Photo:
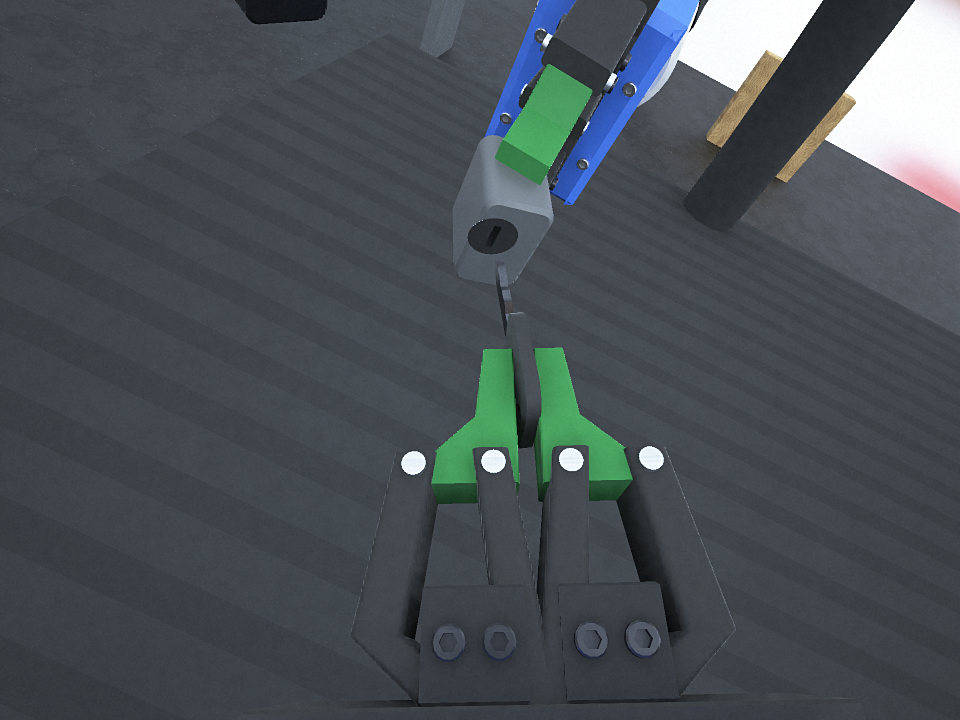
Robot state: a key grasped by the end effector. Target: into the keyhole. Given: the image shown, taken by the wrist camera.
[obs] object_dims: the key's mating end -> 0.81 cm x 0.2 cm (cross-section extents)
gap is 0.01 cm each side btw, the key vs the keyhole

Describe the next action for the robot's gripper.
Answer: Tilt the key's rear end 4.1 deg to the left, pivoting on its tip. Twist it 17.8 deg clockwise, as seen from its rear end. Shift the key 1.1 mm to the left and 1.9 mm further from the camera. Then push it straight in.
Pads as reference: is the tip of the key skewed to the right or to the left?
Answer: Left
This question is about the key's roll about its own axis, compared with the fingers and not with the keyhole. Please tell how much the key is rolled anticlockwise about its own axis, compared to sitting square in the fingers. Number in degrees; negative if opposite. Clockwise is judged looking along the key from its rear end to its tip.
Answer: -2.5
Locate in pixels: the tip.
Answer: x=498, y=263
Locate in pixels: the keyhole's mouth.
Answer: x=492, y=236
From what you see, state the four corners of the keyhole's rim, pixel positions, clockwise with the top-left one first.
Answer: x=494, y=225, x=501, y=227, x=491, y=247, x=484, y=246
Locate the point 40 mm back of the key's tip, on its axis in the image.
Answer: x=522, y=394
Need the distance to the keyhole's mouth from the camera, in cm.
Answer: 15.2 cm
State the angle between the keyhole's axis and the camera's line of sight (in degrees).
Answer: 46.2 deg
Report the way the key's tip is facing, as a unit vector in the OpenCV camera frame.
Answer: [-0.11, -0.84, 0.54]
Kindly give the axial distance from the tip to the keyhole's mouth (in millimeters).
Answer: 11.3 mm
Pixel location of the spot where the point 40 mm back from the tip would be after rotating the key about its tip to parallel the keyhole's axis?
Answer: x=510, y=398
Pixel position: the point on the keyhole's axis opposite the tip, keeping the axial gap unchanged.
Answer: x=495, y=268
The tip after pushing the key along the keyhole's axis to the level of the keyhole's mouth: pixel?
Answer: x=496, y=231
